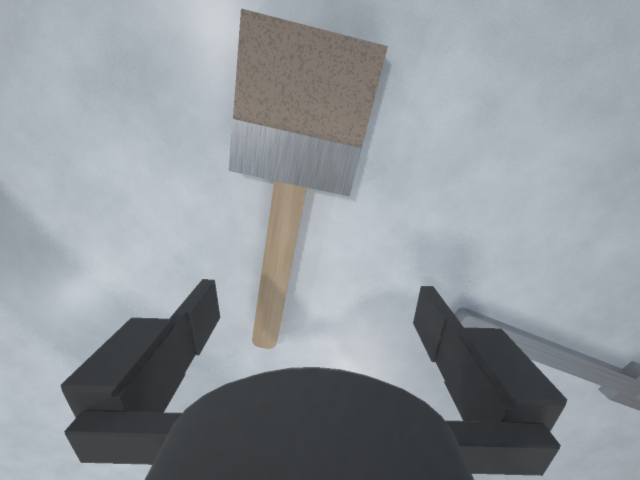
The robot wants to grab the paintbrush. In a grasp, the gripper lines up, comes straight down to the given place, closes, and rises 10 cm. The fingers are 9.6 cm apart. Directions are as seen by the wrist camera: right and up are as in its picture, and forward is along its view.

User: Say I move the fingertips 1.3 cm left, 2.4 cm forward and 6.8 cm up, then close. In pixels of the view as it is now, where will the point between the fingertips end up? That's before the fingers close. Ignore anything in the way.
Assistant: [296, 174]

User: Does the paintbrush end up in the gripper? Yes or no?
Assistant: Yes
